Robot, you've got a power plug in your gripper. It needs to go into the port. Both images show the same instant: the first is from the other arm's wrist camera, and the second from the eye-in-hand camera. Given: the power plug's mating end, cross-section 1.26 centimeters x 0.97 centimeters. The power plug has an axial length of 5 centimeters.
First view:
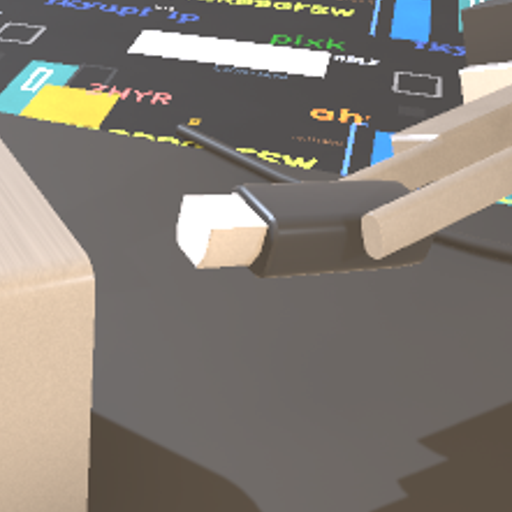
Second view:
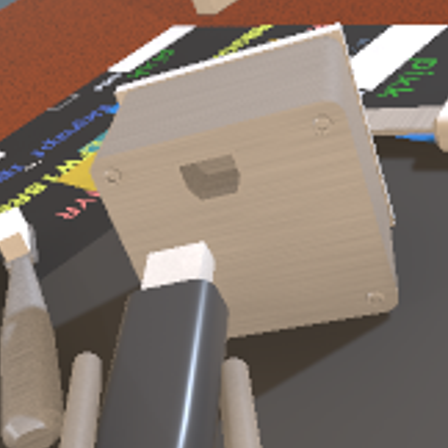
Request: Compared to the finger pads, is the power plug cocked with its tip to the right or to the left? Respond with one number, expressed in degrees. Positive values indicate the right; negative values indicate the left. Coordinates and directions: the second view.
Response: 7
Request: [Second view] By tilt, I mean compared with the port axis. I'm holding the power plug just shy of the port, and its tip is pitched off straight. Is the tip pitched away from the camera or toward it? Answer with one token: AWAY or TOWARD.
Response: TOWARD
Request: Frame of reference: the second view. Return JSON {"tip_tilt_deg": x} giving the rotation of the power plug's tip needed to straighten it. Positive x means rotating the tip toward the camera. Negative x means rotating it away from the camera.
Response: {"tip_tilt_deg": -6}
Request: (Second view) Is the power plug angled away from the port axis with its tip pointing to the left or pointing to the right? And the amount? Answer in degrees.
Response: Left, 3 degrees
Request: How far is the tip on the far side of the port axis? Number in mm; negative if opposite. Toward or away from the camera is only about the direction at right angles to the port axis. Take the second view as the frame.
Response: 3
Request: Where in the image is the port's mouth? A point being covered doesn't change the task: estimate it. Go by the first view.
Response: (34, 247)
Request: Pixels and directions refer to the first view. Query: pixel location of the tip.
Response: (191, 234)
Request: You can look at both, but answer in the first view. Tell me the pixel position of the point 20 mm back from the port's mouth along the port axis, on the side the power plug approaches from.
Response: (135, 229)
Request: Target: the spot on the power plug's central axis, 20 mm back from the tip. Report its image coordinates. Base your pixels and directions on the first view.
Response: (281, 229)
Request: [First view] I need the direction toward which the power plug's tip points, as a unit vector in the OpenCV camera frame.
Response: [-0.93, 0.11, -0.36]
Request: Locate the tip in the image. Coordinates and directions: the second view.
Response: (185, 263)
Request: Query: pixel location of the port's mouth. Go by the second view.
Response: (212, 178)
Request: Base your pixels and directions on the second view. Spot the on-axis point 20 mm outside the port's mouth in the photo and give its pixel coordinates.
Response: (201, 225)
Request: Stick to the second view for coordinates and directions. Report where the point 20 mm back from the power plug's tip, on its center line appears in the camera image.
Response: (172, 335)
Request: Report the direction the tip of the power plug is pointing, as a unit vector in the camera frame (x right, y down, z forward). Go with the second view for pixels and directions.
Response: [0.14, -0.62, 0.77]
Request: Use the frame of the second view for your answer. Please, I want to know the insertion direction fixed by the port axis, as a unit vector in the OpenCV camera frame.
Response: [0.17, -0.53, 0.83]
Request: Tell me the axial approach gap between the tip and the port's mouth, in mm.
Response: 31 mm
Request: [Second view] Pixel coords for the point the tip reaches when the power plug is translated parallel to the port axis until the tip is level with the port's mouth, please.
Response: (203, 186)
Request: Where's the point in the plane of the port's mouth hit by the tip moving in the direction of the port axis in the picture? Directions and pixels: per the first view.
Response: (39, 262)
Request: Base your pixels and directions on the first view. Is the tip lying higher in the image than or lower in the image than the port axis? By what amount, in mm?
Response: Lower, 3 mm
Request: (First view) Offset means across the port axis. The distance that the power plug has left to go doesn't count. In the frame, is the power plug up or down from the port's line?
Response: It's down from the line in the frame.
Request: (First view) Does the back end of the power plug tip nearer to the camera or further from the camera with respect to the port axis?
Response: Further
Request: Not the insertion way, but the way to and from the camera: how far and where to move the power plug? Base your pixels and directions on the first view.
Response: 1 mm farther from the camera
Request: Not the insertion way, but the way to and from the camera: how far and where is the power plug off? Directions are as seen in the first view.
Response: 1 mm too close to the camera
